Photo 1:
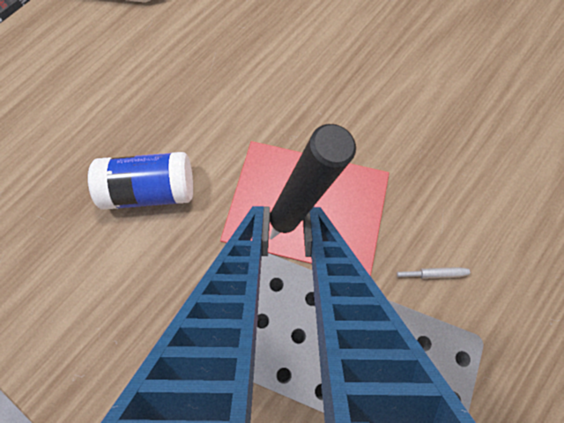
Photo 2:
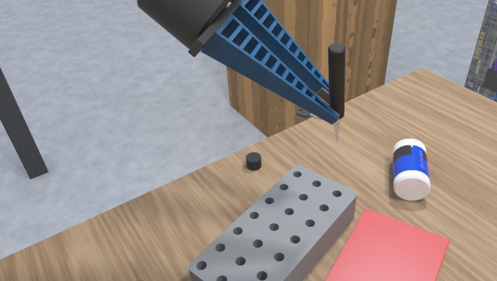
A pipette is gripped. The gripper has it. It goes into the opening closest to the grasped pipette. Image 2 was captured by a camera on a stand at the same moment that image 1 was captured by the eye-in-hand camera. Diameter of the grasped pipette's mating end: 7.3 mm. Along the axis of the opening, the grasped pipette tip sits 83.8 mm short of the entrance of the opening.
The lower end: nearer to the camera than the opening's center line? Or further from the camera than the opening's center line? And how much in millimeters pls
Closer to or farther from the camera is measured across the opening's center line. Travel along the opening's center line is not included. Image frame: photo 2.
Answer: 1.5 mm further

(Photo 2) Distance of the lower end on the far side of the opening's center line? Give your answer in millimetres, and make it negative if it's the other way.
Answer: 1.5

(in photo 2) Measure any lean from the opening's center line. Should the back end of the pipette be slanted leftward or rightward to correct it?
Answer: It should be slanted rightward.

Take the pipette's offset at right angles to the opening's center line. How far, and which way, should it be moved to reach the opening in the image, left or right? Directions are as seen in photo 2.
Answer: 7.1 mm left

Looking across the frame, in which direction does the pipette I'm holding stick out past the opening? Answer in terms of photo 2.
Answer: To the right.

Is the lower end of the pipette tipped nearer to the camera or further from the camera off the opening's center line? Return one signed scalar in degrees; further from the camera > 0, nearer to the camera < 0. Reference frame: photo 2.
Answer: 10
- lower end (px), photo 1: [271, 238]
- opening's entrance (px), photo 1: [276, 284]
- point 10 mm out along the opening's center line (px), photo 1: [276, 281]
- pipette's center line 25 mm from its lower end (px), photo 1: [280, 223]
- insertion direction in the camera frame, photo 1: [-0.01, 0.34, 0.94]
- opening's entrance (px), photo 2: [324, 207]
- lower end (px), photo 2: [336, 141]
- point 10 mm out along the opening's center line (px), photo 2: [324, 200]
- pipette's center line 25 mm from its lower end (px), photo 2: [336, 120]
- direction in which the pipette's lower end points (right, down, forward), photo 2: [0.15, 0.67, 0.72]
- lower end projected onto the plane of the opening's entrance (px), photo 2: [331, 207]
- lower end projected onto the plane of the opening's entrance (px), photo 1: [272, 274]
